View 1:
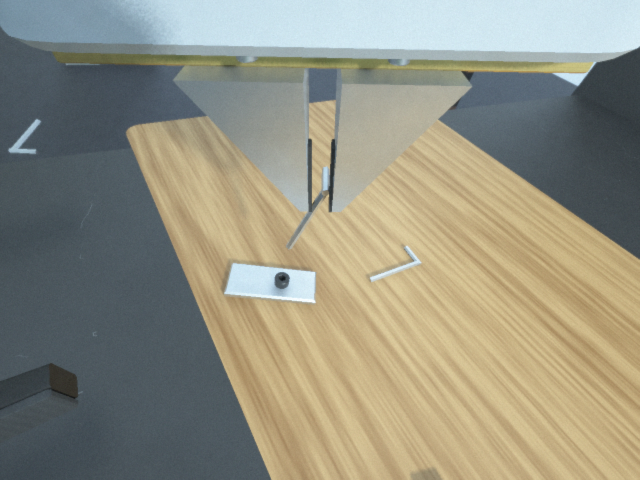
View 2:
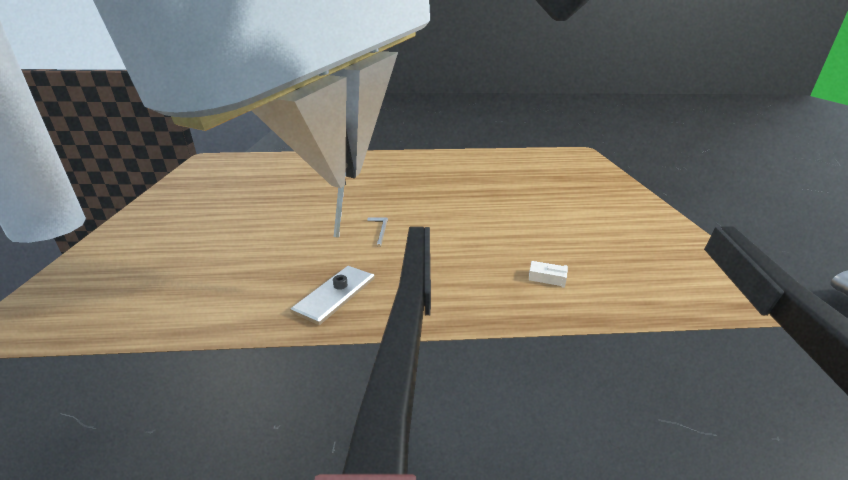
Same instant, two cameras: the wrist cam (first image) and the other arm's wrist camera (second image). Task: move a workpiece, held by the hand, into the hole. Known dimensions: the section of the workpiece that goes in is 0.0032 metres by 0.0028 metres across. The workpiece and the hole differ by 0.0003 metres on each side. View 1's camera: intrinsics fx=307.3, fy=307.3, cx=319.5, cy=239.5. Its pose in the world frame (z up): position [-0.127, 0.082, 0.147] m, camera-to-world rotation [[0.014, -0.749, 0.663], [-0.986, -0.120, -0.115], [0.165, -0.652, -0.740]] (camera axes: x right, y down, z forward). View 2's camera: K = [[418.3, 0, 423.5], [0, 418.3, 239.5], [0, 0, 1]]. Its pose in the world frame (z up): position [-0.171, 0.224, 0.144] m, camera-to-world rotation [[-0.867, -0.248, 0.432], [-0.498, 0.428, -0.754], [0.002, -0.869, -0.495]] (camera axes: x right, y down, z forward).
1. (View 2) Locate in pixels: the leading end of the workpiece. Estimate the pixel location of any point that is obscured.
(336, 236)
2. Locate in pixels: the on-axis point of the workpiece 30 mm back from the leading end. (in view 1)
(316, 204)
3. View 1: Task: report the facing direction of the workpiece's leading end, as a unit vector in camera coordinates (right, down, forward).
[-0.44, 0.59, 0.68]
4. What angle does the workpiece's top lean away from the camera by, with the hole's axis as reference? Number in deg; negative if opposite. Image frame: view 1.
0
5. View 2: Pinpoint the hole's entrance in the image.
(339, 278)
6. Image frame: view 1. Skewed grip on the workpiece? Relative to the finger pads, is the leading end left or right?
Left
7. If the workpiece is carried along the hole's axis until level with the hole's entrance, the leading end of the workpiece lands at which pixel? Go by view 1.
(284, 277)
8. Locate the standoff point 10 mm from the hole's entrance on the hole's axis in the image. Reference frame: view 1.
(283, 266)
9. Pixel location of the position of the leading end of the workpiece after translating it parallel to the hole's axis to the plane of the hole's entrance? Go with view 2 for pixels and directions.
(341, 277)
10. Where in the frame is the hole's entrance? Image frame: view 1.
(282, 277)
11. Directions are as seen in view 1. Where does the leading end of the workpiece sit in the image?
(288, 246)
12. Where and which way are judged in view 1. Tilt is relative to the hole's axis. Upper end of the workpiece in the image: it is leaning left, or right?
right
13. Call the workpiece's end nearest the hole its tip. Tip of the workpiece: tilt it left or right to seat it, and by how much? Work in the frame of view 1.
Right by 17°
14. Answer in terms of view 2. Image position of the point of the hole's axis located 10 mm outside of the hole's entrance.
(338, 263)
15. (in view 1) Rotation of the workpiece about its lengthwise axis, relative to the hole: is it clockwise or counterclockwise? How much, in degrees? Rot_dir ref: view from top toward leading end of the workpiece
Hard to tell from this view: somewhere between 10 degrees clockwise and 37 degrees counterclockwise. I'd look again from closer, or from another side.
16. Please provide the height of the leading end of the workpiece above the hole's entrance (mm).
26.1 mm
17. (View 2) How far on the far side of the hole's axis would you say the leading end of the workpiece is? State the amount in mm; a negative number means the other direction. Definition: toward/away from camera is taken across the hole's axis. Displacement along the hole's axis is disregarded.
0.7
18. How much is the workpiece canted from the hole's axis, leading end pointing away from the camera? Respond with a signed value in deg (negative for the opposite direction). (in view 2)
-12
